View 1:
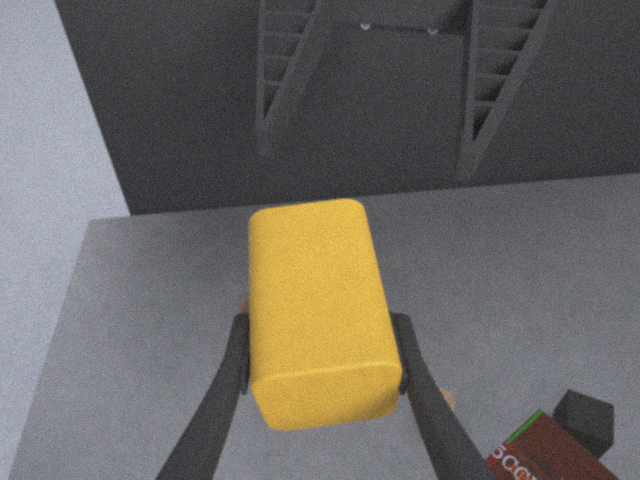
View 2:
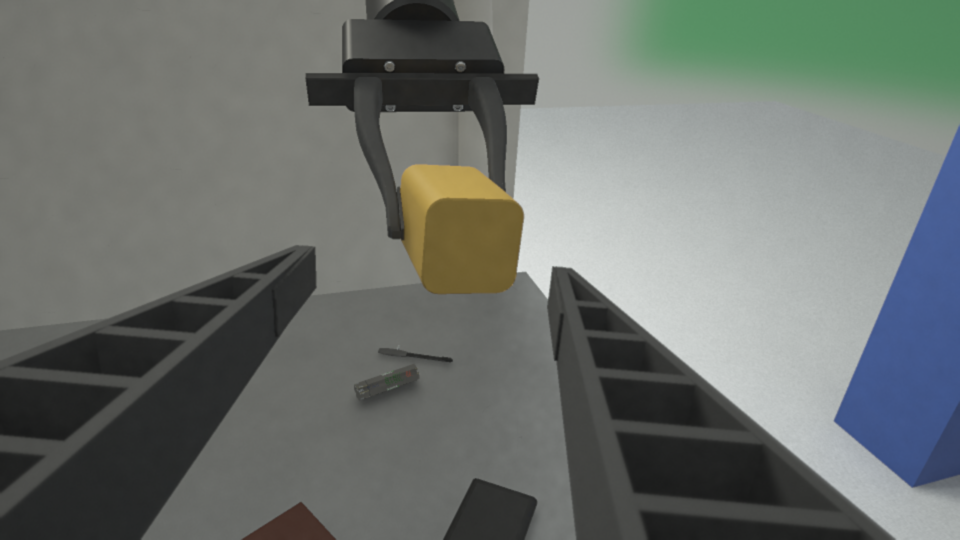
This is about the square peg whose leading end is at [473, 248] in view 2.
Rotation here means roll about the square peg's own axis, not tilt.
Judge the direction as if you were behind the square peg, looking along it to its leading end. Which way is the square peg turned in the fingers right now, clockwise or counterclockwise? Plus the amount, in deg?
counterclockwise, 5°
